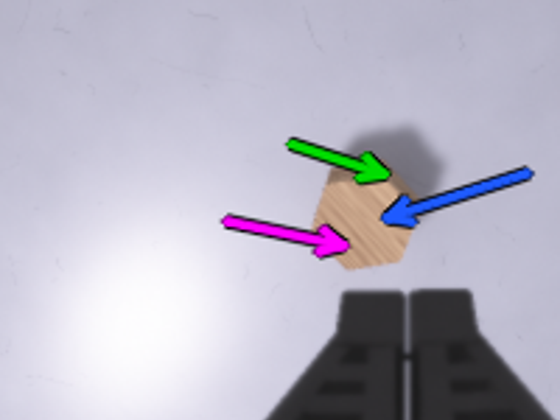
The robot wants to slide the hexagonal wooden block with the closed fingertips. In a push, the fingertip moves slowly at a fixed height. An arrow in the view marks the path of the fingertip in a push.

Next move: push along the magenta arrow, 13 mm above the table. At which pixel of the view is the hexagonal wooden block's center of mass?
[365, 214]

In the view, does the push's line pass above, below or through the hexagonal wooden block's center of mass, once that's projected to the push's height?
Below it

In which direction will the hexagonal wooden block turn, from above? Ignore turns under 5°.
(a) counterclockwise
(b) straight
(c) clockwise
a
